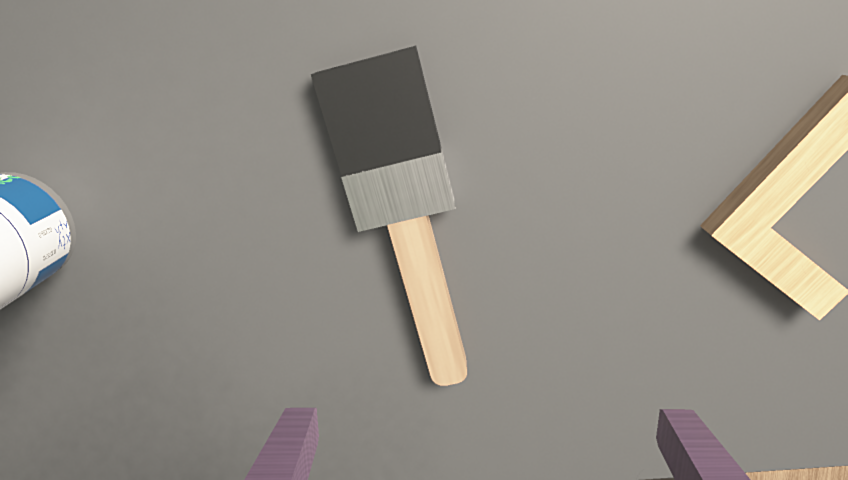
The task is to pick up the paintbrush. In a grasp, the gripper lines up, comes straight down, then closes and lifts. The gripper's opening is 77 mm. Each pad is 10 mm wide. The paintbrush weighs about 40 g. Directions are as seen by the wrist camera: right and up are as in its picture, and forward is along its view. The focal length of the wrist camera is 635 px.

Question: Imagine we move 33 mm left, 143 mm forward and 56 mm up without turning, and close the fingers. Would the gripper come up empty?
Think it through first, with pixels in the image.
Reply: Open fingertips: (296, 207) and (466, 206)
Their height above the table: 8 mm
Way in: clear.
The fingers overlap it by 5 mm from their tips.
Width at the pads: 47 mm
Once gripped, the pads press on it about 5° from head-on.
Weight: about 40 g
Center of mass: (403, 204), 2 mm horizontally from the middle of where it's gripped
The pads can hold that.
Answer: No

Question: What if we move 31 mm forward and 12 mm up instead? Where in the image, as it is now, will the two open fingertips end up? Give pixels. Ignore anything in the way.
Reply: (336, 347) and (616, 347)

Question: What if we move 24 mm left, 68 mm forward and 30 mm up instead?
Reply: (280, 275) and (510, 275)
